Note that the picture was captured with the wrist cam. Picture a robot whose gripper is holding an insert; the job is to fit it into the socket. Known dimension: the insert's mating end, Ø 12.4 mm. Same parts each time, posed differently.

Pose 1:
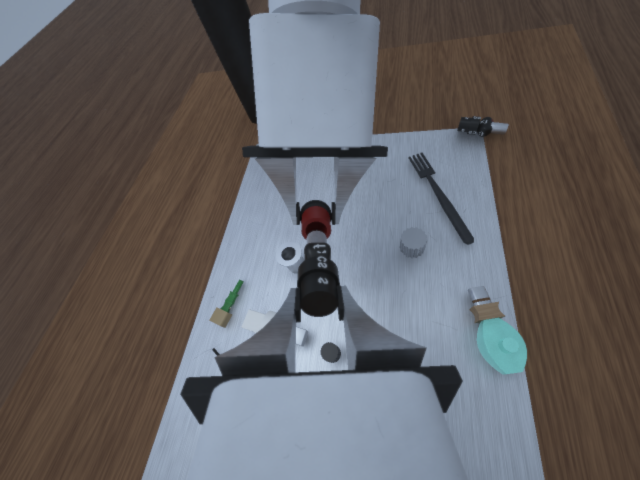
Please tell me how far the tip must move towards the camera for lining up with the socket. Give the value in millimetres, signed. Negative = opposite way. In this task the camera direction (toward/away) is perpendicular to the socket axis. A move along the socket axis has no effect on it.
0.0

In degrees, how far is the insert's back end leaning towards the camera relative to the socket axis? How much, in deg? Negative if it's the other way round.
0.0

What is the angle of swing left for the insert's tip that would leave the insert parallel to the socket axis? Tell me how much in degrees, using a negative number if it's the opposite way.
0.0
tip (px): (316,238)
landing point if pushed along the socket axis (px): (316,230)

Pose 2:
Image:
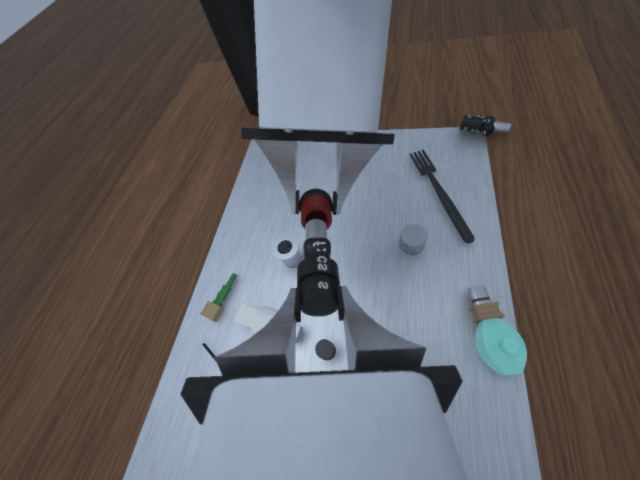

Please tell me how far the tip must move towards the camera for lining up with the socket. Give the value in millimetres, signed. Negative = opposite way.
0.0

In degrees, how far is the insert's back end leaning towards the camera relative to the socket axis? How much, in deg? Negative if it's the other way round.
-12.8

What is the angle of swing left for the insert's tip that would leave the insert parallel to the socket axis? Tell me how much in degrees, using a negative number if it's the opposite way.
-0.1
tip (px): (315,226)
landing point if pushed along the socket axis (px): (315,220)

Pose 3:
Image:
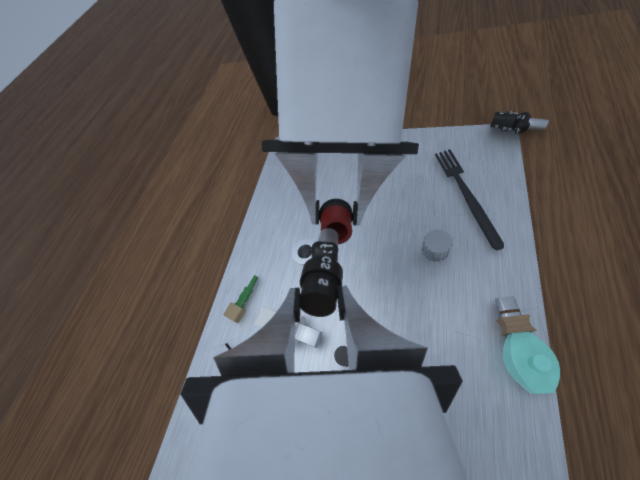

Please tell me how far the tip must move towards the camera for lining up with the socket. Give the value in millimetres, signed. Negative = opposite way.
+2.7

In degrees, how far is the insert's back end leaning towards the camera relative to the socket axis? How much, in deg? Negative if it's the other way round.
-1.4

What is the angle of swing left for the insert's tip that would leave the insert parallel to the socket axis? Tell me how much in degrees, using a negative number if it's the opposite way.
+5.0
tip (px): (328,236)
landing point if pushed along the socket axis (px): (328,235)

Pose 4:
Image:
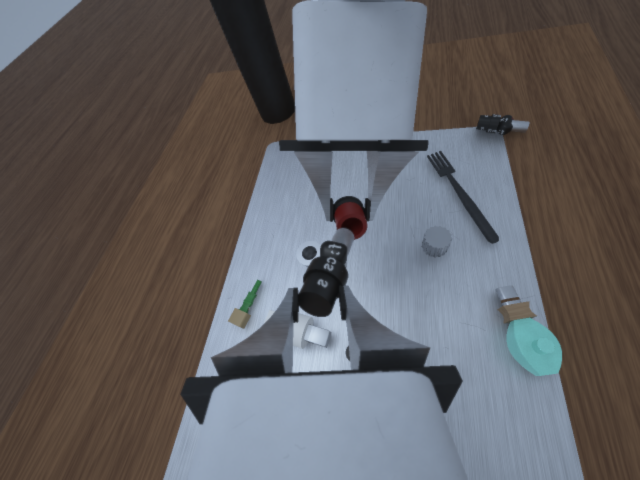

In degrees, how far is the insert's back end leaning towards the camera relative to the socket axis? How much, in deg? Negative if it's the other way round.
0.0

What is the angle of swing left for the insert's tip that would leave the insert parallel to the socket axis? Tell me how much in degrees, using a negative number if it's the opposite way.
+21.9
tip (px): (344,236)
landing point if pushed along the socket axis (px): (343,228)

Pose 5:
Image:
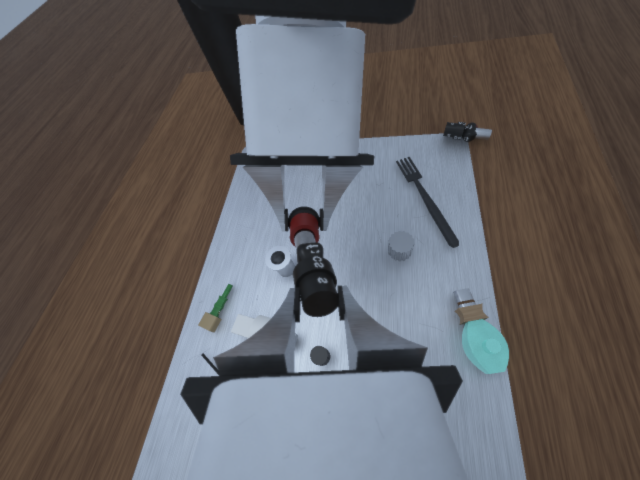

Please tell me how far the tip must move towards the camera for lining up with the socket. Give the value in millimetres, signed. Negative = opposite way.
-5.1

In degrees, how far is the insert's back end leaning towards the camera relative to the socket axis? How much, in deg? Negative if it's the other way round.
-0.3

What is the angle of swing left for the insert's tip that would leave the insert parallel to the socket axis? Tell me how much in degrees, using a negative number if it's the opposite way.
-7.4
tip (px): (304,238)
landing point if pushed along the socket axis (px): (304,231)

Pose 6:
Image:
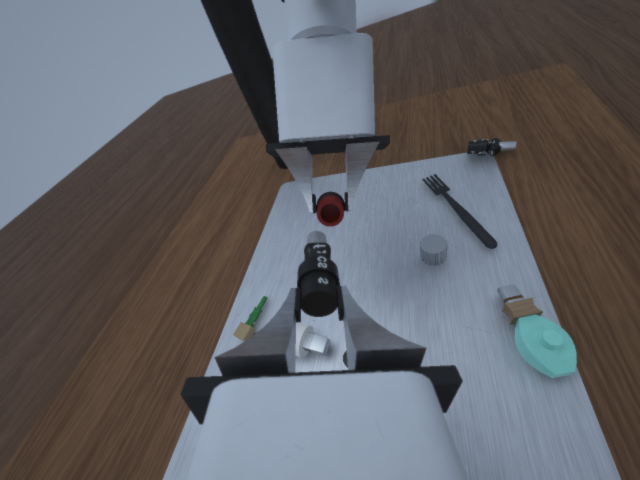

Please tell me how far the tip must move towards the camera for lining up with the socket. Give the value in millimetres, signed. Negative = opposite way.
+9.1

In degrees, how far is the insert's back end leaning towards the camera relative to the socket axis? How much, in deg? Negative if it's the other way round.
-12.6

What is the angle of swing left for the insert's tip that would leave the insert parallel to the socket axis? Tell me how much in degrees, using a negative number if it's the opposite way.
-6.0
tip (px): (316,238)
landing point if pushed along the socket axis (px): (319,224)

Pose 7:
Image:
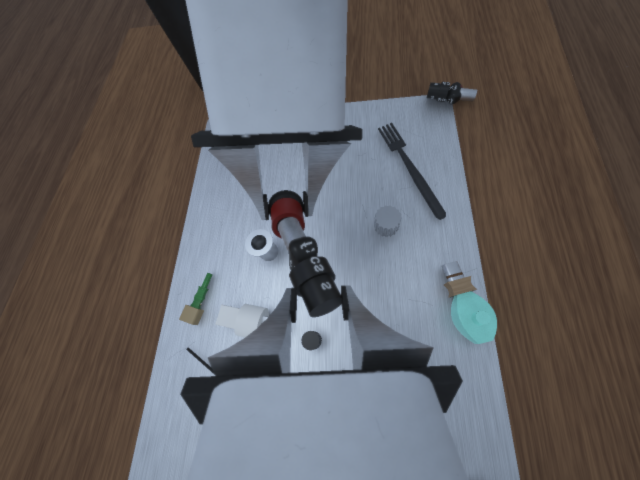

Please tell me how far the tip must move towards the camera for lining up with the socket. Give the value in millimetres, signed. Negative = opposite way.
-3.6

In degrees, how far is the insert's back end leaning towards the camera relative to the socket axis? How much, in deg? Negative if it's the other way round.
-13.6

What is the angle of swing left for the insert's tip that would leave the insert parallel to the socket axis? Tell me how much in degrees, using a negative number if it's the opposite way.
-14.1
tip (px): (287,224)
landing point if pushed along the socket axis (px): (287,221)

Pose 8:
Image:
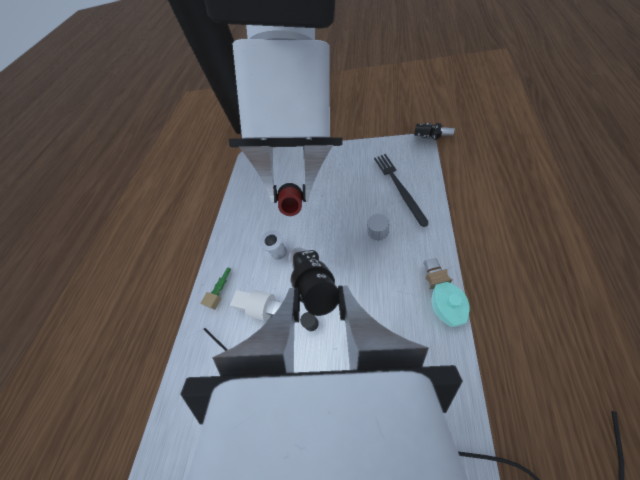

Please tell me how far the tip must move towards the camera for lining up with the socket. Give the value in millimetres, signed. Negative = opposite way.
+8.9

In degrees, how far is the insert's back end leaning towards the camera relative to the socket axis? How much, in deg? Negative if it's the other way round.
+12.1

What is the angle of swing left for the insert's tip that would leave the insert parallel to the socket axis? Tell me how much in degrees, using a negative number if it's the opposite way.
-10.7
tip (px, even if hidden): (298,256)
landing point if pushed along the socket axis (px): (296,215)
